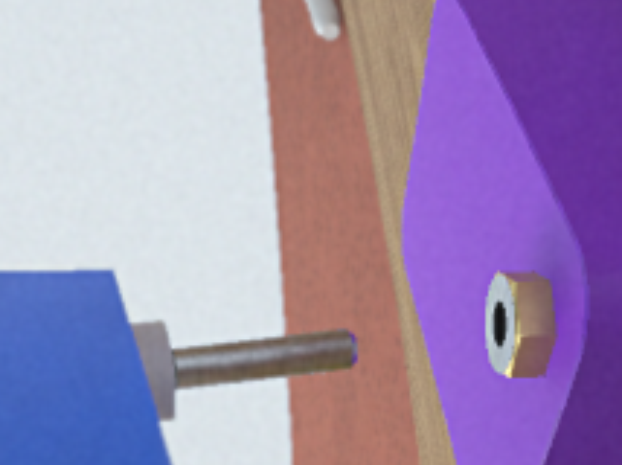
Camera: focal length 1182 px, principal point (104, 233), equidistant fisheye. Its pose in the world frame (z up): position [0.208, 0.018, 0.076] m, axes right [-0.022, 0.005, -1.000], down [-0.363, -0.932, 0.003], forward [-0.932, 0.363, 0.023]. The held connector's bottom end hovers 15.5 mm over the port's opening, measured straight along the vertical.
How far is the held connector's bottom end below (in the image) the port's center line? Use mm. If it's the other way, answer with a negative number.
2
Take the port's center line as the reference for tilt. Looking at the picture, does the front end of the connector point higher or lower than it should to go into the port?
higher
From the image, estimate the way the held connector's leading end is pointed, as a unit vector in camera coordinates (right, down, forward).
[0.99, -0.10, 0.07]
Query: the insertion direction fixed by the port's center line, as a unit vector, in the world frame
[0.00, 0.00, -1.00]
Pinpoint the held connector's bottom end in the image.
(353, 348)
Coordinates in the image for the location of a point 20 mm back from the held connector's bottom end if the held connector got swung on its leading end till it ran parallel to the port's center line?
(144, 349)
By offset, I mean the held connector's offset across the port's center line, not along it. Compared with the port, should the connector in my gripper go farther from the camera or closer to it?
It should go farther from the camera.
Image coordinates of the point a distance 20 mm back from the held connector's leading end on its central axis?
(147, 372)
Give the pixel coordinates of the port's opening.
(500, 324)
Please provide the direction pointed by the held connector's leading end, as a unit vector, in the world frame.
[-0.05, 0.12, -0.99]
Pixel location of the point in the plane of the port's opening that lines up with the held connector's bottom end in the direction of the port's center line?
(507, 345)
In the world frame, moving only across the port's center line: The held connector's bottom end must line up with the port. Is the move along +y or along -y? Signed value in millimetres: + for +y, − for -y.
3
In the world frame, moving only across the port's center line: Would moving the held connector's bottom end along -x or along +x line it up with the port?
-x
